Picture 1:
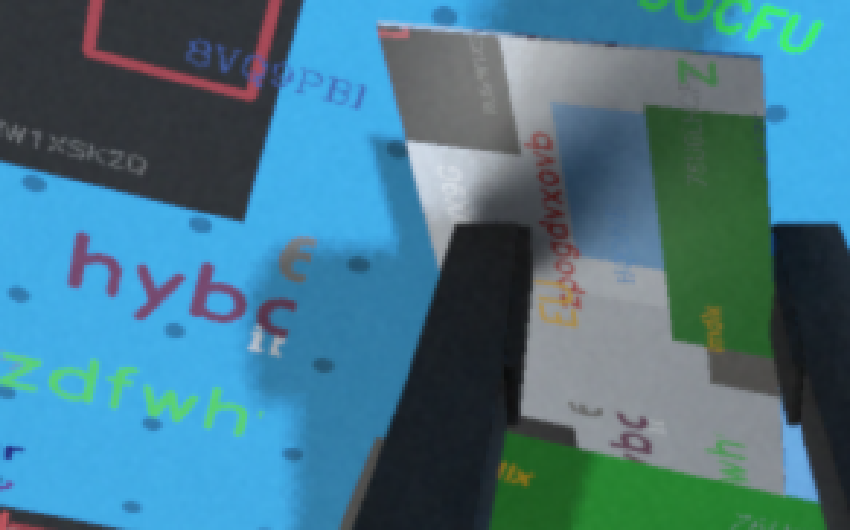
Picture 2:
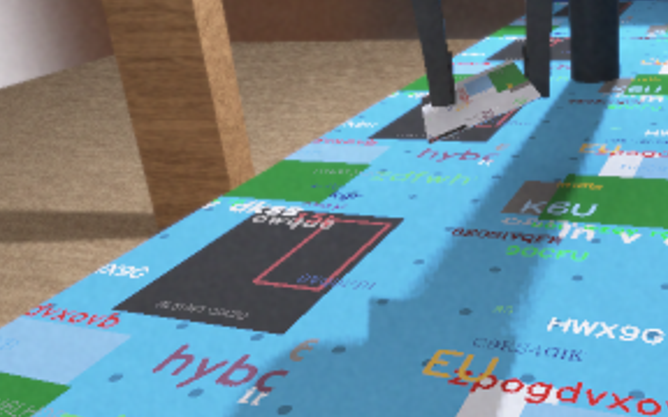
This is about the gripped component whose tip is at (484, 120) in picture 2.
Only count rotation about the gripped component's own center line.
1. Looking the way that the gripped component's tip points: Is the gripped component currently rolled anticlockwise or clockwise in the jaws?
clockwise

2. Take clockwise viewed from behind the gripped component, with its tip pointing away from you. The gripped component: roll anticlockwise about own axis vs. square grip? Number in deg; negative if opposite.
-17
